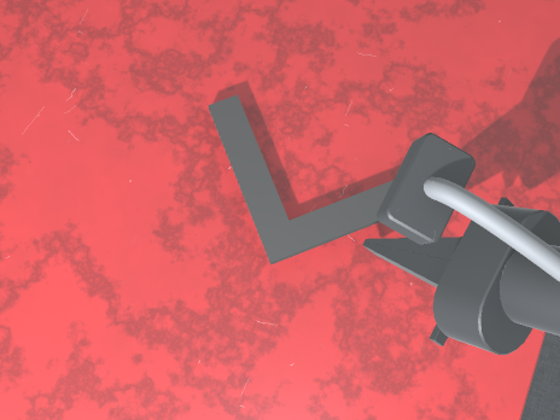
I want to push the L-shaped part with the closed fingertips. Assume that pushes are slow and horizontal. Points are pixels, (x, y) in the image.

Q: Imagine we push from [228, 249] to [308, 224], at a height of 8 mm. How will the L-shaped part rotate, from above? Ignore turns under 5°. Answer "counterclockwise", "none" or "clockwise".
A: counterclockwise
